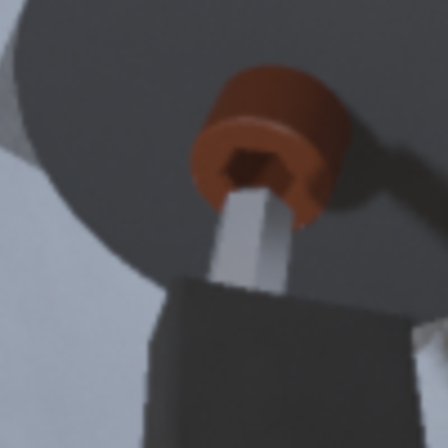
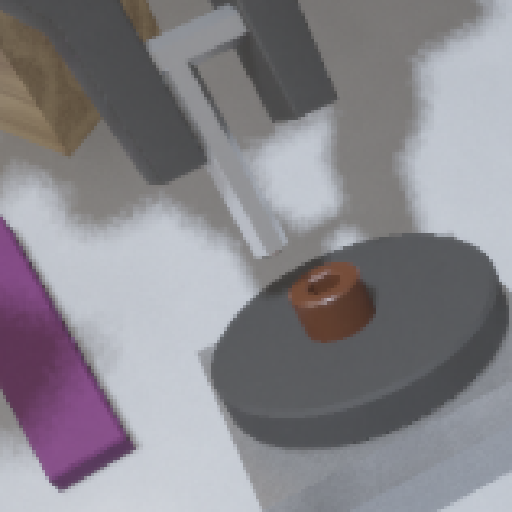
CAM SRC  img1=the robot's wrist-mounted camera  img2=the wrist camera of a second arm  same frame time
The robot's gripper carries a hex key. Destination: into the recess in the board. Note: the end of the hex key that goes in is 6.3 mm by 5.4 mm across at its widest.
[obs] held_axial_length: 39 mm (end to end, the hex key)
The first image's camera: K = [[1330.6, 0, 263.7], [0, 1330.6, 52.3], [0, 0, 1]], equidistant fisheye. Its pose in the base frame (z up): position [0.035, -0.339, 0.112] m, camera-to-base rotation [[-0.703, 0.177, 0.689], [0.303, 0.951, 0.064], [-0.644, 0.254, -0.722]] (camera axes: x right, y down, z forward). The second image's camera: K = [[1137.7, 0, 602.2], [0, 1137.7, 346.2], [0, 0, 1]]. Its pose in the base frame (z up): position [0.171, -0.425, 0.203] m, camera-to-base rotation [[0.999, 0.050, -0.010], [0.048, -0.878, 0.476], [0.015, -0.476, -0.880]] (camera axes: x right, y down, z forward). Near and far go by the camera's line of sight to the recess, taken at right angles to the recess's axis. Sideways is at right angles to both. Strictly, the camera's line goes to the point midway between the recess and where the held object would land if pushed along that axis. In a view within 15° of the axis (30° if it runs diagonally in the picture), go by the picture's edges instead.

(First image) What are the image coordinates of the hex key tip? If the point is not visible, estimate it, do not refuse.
x=256, y=211

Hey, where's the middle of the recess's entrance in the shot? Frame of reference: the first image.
x=258, y=179

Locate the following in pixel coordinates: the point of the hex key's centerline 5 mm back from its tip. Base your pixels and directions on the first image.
x=250, y=255

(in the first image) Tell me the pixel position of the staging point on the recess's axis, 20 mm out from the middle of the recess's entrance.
x=191, y=337

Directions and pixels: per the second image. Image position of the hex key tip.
x=272, y=250

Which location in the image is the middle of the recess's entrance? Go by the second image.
x=323, y=282

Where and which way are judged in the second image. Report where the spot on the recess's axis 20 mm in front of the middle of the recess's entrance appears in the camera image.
x=278, y=185

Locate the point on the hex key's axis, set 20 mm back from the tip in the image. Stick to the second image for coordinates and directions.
x=216, y=145

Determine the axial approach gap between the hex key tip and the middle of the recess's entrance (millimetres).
9.6

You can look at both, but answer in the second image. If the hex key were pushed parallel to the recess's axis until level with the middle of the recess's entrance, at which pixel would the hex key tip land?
x=294, y=295

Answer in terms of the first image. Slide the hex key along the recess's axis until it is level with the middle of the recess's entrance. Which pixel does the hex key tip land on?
x=286, y=140

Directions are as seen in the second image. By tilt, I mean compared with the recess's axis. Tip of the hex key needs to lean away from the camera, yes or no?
Yes

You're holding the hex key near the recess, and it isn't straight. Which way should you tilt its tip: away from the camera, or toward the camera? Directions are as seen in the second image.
away

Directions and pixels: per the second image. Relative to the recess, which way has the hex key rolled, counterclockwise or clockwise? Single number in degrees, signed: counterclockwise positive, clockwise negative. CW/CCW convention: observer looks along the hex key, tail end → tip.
9

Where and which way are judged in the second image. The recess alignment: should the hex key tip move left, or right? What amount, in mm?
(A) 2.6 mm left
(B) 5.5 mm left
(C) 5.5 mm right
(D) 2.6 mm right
C

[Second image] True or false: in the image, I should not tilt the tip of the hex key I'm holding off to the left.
False
